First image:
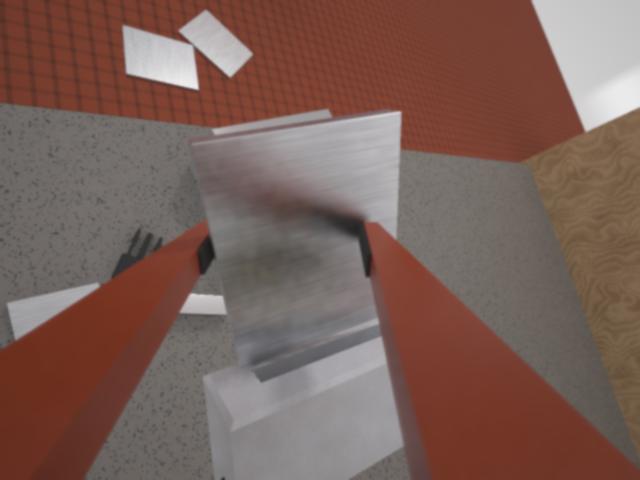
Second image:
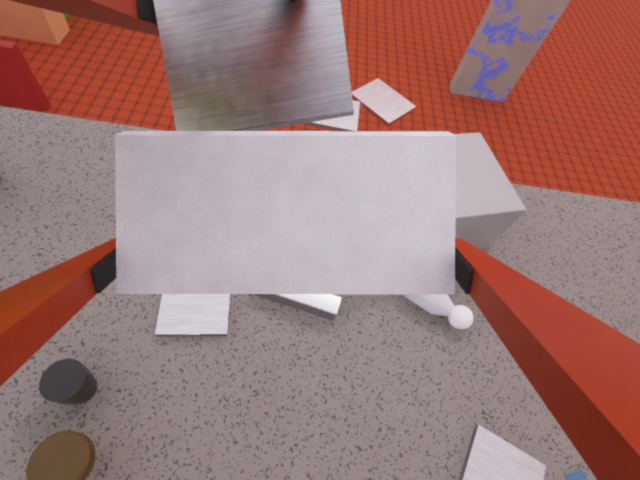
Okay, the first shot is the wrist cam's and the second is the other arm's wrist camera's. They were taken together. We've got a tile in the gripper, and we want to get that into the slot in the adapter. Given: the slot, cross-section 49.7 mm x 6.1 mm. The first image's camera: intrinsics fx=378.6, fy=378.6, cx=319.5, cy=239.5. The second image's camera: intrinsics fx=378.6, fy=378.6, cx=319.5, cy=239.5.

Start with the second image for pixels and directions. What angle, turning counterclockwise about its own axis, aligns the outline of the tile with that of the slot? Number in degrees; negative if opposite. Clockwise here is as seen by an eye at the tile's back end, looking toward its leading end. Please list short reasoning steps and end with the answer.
Across its leading end, its midline runs from (182, 141) to (353, 113)
Matched to the slot, that would run from (177, 139) to (353, 115)
So it's rolled about 7° clockwise
Answer: 7

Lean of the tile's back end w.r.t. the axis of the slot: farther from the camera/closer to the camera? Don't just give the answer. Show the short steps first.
Leading end at (265, 127)
30 mm back along its center line: (248, 13)
If it were straight, that would be at (265, 18)
The difference has a component of 4.6 px closer to the camera
At about 2.09 px/mm, that's 4.6 / 2.09 = 2.2 mm
Its back end leans asin(2.2 / 30) = 4° that way, so its leading end points farther from the camera
Answer: closer

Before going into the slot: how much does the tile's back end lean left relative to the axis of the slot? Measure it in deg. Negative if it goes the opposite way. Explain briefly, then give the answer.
Leading end at (265, 127)
30 mm back along its center line: (248, 13)
If it were straight, that would be at (265, 18)
The difference has a component of 16.5 px left
At about 3.74 px/mm, that's 16.5 / 3.74 = 4.4 mm
Its back end leans asin(4.4 / 30) = 8° that way, so its leading end points right
Answer: 8

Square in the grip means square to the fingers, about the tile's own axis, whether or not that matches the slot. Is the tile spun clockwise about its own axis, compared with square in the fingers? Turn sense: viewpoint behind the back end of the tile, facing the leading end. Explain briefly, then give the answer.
Across its leading end, its midline runs from (182, 141) to (353, 113)
Square in the fingers, that would run from (206, 144) to (342, 105)
So it's rolled about 26° counterclockwise
Answer: no

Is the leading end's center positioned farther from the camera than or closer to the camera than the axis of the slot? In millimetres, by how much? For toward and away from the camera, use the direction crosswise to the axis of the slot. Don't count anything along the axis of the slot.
farther, 2.6 mm

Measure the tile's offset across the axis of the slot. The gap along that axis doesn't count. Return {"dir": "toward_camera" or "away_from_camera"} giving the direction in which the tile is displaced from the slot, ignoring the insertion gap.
{"dir": "away_from_camera"}
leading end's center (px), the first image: (319, 333)
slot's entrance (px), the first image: (332, 346)
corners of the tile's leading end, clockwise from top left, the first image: (235, 355), (383, 303), (393, 312), (240, 369)
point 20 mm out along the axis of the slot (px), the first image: (334, 286)
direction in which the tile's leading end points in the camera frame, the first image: [0.06, 0.88, 0.47]
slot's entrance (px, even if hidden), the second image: (277, 142)
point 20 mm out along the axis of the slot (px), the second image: (277, 68)
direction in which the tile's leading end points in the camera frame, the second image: [0.13, 0.98, 0.11]
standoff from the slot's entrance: 4.7 mm
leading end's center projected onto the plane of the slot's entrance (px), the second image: (265, 144)
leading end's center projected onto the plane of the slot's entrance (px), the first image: (318, 346)

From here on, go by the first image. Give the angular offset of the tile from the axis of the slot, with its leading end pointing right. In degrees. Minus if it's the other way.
4

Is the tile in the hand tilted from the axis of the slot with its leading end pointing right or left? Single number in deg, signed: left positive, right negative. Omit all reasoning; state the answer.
-4
